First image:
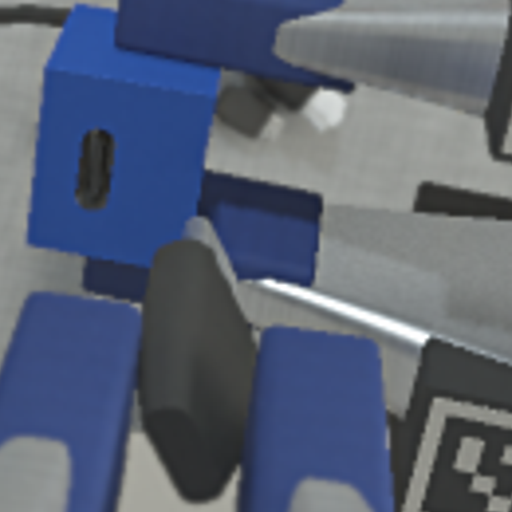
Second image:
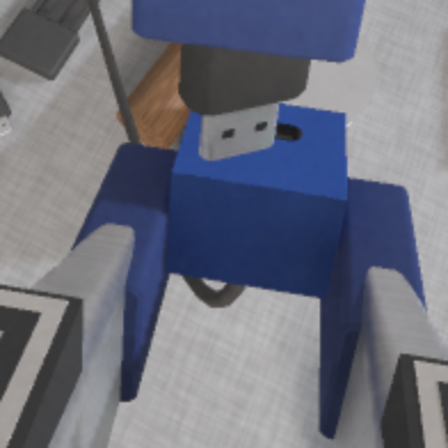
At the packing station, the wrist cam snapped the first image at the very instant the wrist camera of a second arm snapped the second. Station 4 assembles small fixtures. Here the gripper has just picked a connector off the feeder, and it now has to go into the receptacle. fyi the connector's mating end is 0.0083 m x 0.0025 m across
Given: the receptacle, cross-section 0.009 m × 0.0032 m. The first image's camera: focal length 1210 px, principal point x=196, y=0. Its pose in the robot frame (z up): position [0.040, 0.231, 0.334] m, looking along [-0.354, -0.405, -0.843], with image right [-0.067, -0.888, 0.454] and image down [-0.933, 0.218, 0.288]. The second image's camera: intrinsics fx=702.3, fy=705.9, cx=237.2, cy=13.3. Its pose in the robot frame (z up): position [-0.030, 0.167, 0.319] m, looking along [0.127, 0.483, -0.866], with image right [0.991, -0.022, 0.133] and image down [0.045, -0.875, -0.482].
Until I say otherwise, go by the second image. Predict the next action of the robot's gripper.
Turn the connector 32 degrees clockwise, as seen from its rear end. Move the connector 3.0 mm right and 12.0 mm to the far side. Then push it straight in.

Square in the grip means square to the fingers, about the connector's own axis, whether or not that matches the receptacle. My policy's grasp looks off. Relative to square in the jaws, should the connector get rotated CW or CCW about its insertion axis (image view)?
CW

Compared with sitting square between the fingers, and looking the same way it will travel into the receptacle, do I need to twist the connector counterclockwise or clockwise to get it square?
clockwise
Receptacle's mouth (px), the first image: x=95, y=170
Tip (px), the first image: x=211, y=253
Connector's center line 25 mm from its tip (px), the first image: x=184, y=449
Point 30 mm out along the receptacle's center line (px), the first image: x=27, y=377
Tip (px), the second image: x=236, y=148
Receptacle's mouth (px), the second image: x=266, y=129
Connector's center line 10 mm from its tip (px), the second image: x=246, y=67
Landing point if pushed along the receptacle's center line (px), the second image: x=231, y=193
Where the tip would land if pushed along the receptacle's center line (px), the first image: x=215, y=216

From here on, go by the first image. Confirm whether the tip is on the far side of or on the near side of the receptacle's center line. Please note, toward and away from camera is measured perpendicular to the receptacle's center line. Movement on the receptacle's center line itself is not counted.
Far side

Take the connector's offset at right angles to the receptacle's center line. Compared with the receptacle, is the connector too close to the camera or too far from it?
Too far

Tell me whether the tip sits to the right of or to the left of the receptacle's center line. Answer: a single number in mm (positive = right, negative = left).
12.2

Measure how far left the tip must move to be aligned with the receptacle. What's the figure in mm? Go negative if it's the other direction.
12.2
